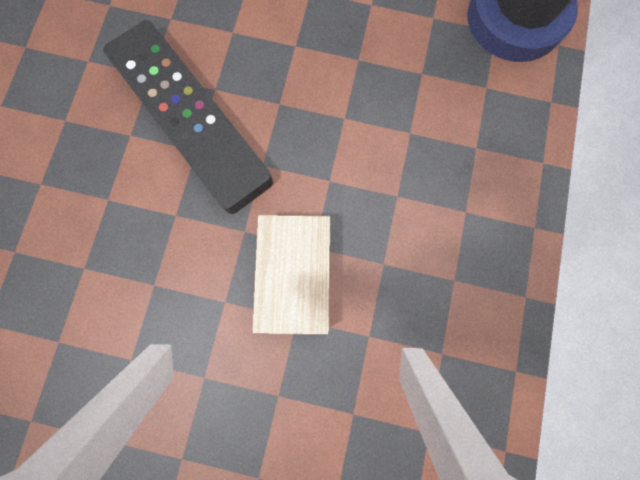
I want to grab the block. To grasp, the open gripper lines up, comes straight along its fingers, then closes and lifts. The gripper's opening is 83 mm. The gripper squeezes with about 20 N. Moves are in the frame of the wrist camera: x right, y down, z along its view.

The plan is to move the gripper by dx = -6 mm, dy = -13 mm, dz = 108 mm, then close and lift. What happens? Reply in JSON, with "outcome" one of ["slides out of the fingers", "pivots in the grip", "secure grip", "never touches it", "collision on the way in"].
{"outcome": "never touches it"}

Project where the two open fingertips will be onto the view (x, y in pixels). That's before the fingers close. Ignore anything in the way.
(233, 284) and (353, 286)

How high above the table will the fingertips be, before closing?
36 mm

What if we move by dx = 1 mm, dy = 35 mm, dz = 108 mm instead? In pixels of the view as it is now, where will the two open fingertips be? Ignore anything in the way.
(243, 354) and (363, 356)

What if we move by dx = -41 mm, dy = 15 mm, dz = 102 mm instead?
(179, 327) and (303, 329)
